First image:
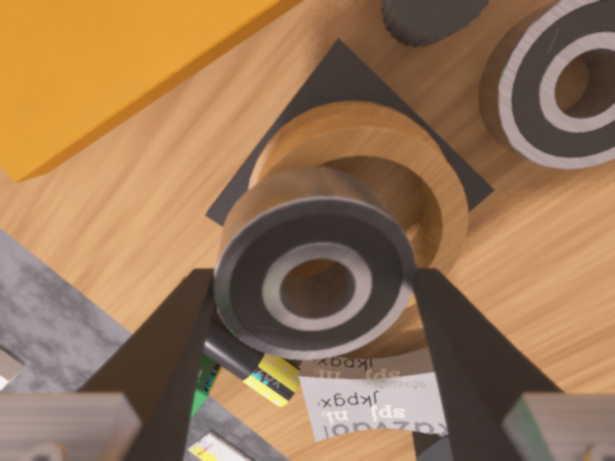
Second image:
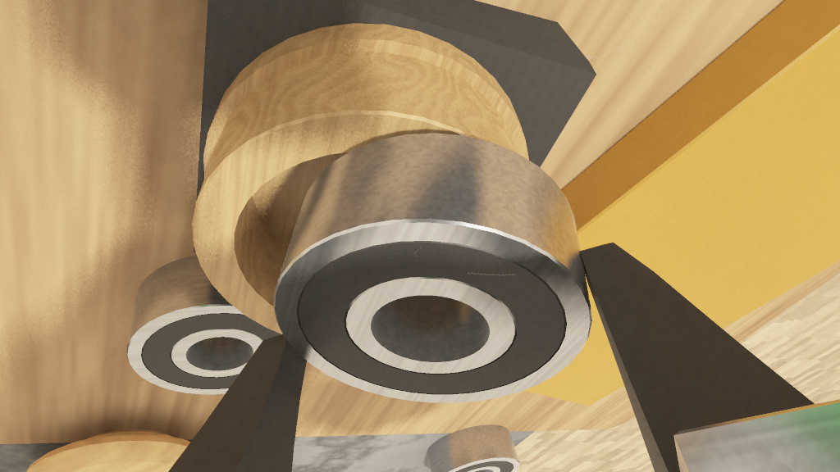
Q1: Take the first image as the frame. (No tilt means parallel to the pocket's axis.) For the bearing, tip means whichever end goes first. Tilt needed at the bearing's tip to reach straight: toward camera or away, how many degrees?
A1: Away, 2°
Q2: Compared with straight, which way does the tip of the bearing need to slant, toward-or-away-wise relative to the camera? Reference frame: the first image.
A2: Away from the camera
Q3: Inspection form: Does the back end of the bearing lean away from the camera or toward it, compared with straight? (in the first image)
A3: The back end leans 2° away from the camera.
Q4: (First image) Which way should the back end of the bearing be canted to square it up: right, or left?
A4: It should be canted left.
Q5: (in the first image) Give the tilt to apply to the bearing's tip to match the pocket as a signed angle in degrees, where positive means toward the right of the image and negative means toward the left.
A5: +7°
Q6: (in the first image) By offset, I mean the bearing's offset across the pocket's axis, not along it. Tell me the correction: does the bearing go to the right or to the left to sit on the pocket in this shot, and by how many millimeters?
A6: To the right, 12 millimeters
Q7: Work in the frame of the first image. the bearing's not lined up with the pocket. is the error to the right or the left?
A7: to the left
